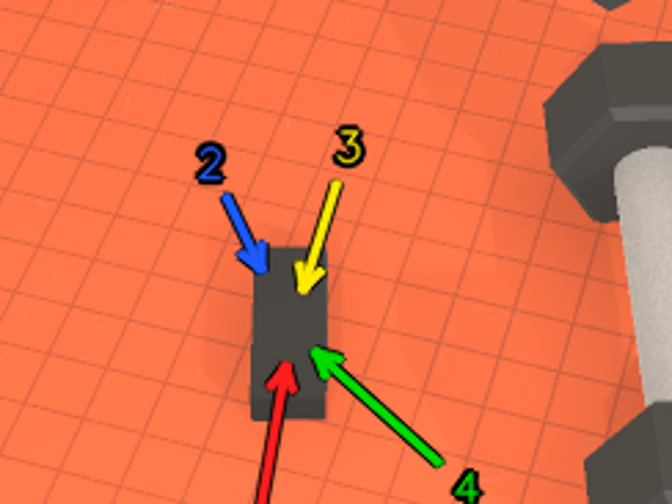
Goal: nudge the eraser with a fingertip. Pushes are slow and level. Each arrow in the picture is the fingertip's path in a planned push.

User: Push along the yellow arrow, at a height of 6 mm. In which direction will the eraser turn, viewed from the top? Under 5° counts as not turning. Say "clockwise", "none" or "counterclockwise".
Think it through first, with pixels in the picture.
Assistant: The push goes from (336, 183) to (303, 288).
In the picture, it goes mostly down.
The center of mass is at (289, 332).
The push's line passes through the center of mass.
Pushing down, through the center of mass, slides it with almost no turn.
Answer: none
